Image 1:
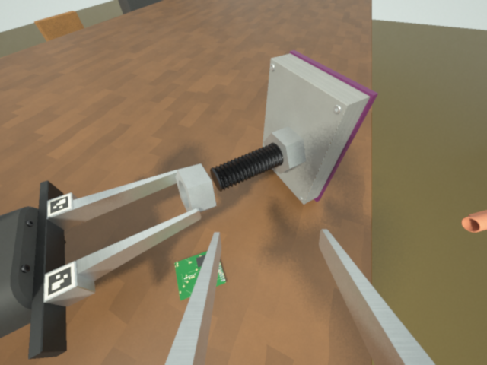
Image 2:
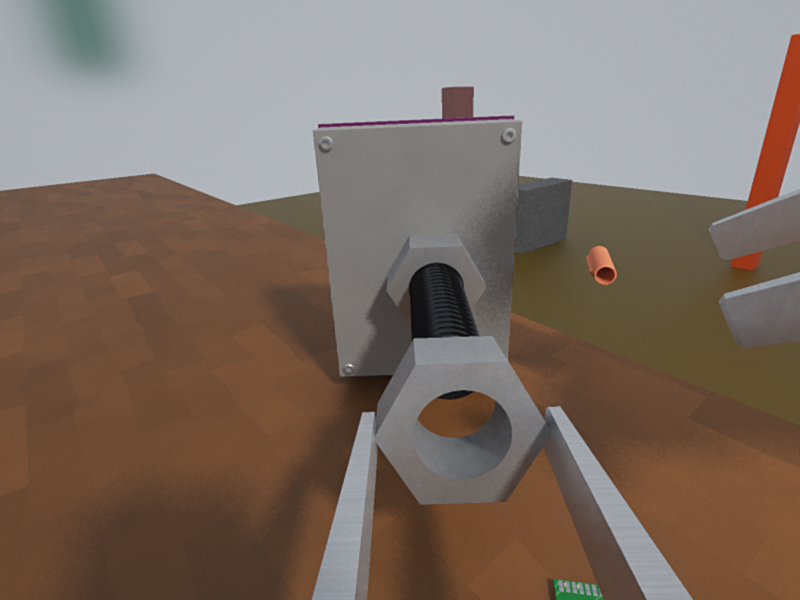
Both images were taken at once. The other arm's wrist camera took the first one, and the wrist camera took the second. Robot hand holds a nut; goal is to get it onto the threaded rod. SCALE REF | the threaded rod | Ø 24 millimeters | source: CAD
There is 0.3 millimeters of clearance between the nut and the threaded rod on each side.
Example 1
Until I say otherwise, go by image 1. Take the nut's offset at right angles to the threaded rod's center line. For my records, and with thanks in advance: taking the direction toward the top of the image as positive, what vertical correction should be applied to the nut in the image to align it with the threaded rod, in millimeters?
+2.5 mm
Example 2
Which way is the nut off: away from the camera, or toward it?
away
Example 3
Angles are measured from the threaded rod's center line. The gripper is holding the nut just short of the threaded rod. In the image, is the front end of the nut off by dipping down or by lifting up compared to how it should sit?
down
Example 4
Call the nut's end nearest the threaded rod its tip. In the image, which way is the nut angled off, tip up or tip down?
Tip down
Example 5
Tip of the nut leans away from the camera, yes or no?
Yes
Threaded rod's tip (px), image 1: (215, 180)
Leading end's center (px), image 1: (206, 187)
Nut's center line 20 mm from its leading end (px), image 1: (184, 194)
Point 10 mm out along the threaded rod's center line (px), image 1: (204, 184)
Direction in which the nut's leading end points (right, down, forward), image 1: [0.85, -0.28, 0.45]
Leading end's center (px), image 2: (453, 399)
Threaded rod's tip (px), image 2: (450, 370)
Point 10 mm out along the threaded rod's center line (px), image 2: (453, 388)
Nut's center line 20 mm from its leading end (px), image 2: (462, 435)
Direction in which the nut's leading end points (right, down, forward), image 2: [0.01, -0.23, 0.97]
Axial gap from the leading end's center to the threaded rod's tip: 9.6 mm
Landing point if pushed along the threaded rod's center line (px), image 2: (450, 381)
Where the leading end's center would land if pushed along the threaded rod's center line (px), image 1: (215, 183)
